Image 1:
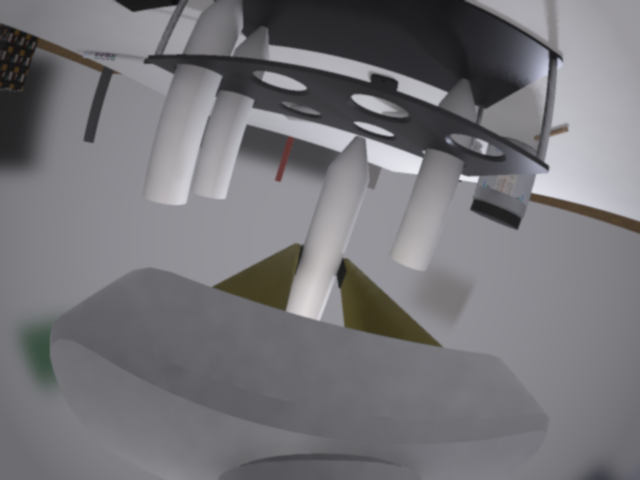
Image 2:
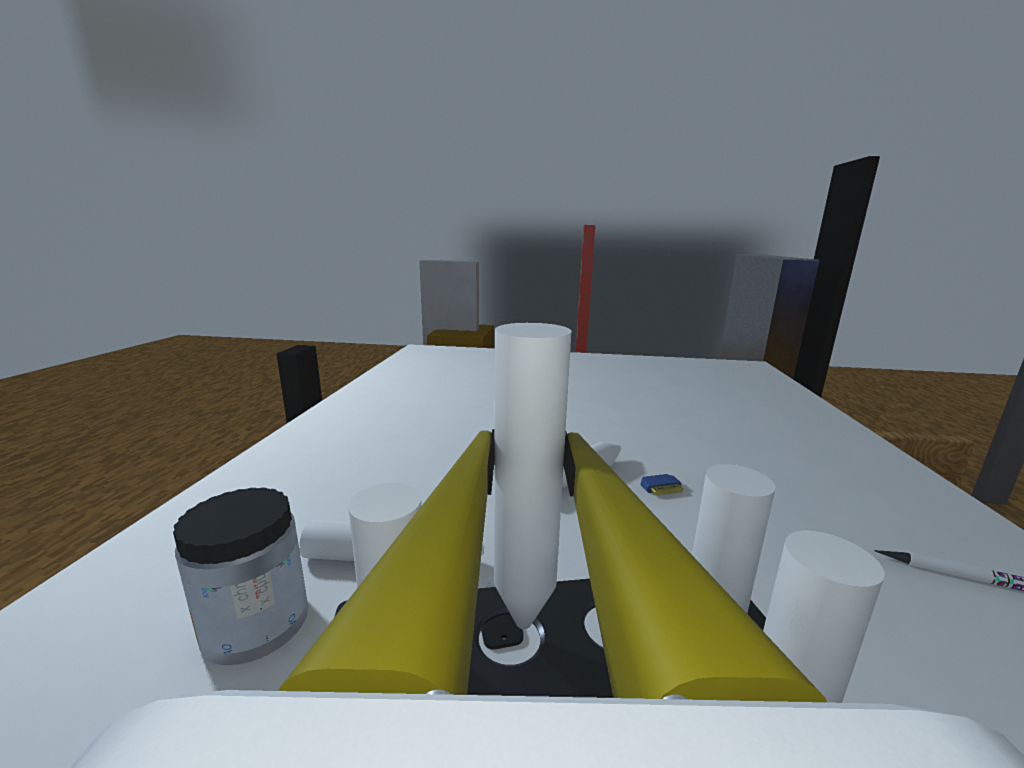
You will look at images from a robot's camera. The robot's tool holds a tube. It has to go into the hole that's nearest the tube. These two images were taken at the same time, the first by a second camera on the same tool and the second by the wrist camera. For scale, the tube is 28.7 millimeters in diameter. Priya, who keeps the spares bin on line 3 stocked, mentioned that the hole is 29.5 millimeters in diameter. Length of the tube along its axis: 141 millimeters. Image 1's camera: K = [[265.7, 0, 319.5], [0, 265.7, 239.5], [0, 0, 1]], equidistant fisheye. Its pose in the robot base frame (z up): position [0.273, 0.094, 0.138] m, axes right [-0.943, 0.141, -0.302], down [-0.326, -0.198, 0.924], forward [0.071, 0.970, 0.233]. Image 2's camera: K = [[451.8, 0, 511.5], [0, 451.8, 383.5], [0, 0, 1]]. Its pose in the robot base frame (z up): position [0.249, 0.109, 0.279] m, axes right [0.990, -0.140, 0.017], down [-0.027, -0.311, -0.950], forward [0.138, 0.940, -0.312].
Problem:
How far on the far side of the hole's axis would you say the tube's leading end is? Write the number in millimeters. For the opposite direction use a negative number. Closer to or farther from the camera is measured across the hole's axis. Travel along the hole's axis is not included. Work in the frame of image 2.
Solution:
0
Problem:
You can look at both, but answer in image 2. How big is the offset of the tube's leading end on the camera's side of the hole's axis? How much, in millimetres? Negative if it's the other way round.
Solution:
0
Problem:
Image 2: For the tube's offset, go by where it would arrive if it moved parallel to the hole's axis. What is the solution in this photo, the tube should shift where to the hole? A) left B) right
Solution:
A
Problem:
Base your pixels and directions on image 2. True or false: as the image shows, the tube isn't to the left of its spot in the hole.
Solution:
True
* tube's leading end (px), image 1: (360, 137)
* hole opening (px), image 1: (373, 131)
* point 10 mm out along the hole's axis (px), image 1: (368, 144)
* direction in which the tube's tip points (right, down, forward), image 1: [0.30, -0.92, -0.23]
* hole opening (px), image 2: (509, 634)
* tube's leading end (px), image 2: (523, 623)
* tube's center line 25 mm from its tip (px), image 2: (525, 579)
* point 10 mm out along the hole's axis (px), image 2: (509, 618)
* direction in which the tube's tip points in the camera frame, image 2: [-0.02, 0.95, 0.31]
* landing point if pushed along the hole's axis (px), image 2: (523, 634)
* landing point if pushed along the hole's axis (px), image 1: (363, 128)
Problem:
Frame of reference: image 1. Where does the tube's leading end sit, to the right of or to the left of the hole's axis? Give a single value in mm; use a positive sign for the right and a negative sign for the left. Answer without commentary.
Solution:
-7
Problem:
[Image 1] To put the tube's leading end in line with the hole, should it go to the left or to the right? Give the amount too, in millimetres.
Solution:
right, 7 mm
